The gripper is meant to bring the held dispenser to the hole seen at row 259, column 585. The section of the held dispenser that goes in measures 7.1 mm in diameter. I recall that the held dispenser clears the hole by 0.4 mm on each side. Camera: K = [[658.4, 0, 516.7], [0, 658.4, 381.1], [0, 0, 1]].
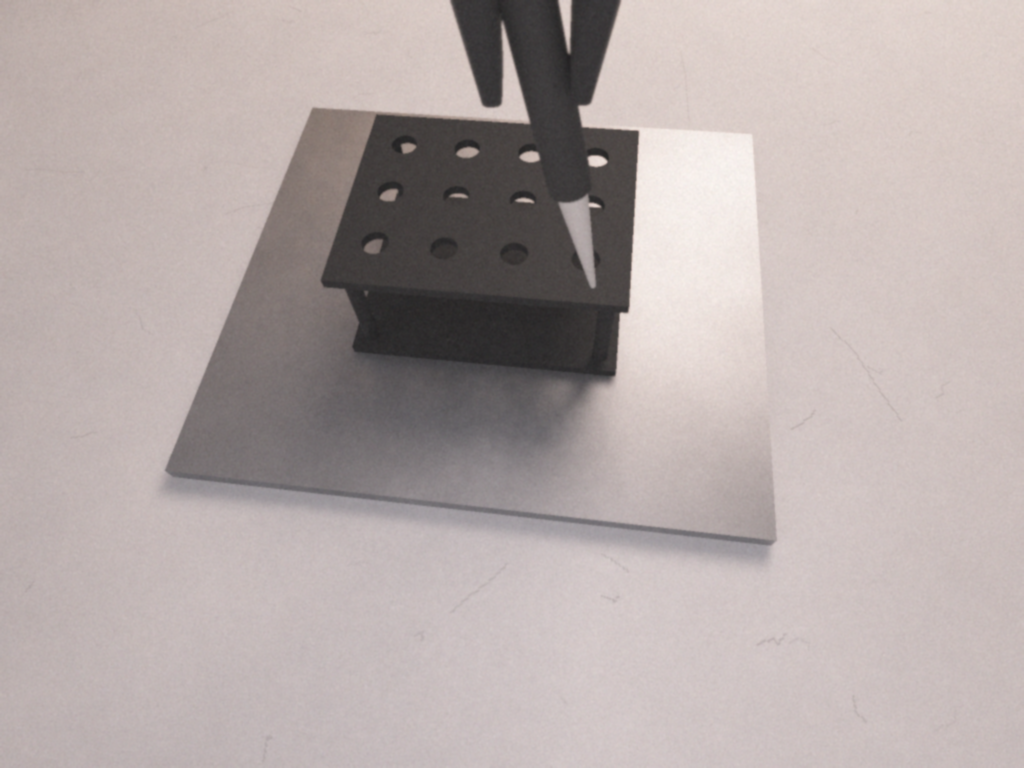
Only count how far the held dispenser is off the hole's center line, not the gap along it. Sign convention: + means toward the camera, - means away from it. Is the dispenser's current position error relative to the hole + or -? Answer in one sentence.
The error is +.
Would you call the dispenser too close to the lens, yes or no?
Yes
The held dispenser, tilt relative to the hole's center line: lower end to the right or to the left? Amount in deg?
12° right
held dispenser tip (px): (593, 285)
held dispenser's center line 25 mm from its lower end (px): (578, 219)
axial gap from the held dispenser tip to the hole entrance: 3.8 mm
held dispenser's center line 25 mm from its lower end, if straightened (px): (600, 219)
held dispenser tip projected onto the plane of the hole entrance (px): (592, 294)
